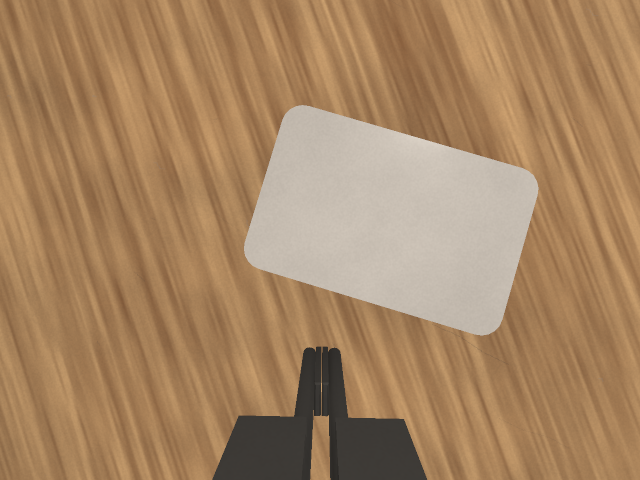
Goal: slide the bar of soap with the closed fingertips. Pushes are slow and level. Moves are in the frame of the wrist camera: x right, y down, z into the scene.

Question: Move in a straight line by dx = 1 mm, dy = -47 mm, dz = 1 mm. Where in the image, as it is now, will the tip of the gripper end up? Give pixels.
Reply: (324, 224)

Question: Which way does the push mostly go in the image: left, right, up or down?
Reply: up

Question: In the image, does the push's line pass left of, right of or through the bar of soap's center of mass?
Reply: Left of it

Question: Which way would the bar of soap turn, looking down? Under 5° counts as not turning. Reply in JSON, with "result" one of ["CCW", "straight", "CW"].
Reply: {"result": "CW"}
